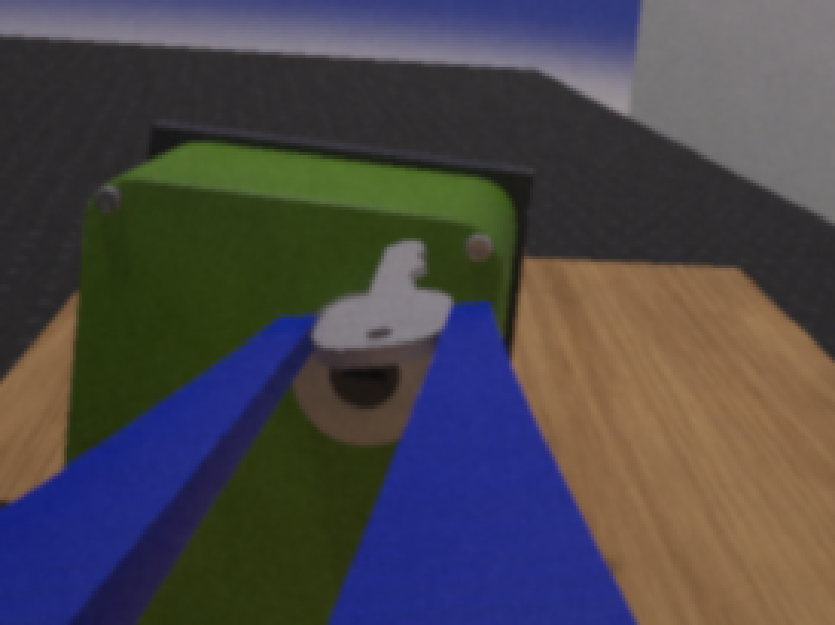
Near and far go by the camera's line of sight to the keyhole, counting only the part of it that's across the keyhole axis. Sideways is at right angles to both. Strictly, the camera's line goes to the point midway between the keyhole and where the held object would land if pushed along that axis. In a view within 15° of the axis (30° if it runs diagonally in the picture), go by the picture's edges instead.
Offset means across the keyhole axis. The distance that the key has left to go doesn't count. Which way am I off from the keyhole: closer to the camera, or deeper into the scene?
Closer to the camera.
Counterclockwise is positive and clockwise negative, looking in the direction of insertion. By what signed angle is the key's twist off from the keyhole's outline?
+11.3°
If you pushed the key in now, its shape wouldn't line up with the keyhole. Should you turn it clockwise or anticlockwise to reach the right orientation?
Turn it clockwise.
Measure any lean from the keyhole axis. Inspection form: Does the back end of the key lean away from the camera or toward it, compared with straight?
The back end leans 2.9° toward the camera.
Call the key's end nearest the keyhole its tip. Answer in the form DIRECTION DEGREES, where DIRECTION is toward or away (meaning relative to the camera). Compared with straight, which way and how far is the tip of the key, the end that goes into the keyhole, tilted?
away 2.9
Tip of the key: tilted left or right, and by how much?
Left by 4.4°
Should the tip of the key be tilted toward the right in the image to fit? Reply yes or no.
yes
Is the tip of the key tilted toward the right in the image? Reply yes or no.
no
